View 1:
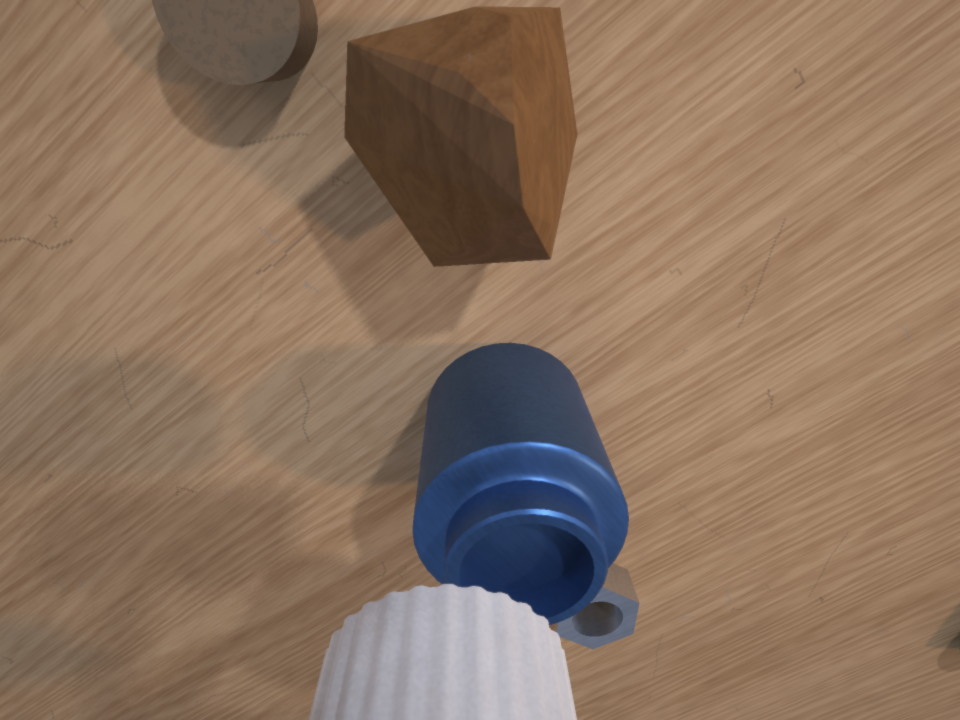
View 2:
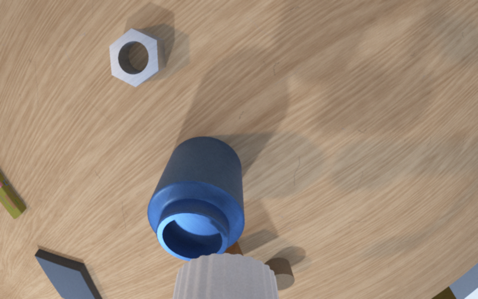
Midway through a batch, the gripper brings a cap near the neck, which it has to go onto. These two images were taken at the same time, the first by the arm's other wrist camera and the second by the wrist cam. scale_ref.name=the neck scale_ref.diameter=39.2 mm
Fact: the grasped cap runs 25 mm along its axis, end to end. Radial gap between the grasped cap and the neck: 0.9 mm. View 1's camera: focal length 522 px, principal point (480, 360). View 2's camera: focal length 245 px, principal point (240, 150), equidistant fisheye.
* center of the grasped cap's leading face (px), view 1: (446, 669)
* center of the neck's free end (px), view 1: (526, 575)
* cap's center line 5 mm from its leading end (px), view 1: (445, 695)
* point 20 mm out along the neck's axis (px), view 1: (537, 655)
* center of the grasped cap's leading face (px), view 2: (226, 283)
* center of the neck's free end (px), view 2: (191, 240)
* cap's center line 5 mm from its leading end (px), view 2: (226, 292)
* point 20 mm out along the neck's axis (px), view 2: (186, 270)
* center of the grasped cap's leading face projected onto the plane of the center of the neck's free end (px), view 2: (226, 245)
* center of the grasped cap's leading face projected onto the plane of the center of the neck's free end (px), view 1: (449, 565)
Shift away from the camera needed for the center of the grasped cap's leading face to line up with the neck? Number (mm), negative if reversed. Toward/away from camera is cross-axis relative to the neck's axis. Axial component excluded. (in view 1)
4
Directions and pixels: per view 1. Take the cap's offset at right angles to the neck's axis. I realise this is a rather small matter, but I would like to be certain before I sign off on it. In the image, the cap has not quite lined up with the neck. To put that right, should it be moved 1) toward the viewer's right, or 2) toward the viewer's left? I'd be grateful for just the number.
1
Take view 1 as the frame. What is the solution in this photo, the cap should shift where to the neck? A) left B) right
B
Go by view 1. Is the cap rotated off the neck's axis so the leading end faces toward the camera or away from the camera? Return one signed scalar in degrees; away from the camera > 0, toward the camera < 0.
0.0
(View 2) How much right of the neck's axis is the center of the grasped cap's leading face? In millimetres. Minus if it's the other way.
19
